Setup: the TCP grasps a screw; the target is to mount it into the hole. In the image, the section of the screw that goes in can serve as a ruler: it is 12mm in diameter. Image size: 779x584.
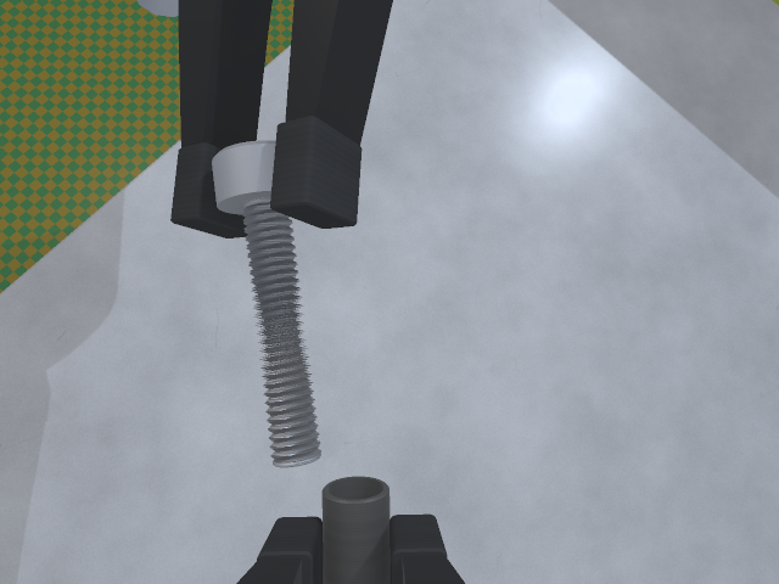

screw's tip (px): (297, 460)
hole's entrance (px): (355, 488)
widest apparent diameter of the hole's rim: 56 px
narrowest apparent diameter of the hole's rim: 22 px
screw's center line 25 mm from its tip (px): (284, 355)
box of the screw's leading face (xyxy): [272, 453, 321, 468]
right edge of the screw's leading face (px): (321, 456)
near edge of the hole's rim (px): (357, 499)
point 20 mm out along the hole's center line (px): (354, 403)
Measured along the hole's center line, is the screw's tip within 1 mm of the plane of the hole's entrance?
no
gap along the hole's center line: 6.7 mm
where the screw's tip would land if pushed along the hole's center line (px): (297, 488)
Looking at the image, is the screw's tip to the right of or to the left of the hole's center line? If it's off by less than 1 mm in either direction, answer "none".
left
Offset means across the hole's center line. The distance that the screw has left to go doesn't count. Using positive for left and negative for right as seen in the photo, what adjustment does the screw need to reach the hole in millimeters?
-13.7 mm
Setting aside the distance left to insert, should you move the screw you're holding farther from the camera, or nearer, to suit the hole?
Nearer
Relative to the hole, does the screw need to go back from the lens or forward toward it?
Forward toward the lens, 1.7 mm.
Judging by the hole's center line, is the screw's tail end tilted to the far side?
yes
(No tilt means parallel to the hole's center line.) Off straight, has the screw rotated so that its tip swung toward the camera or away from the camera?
Toward the camera
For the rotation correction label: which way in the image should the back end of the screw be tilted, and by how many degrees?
Right, 6°
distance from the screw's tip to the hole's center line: 13.8 mm
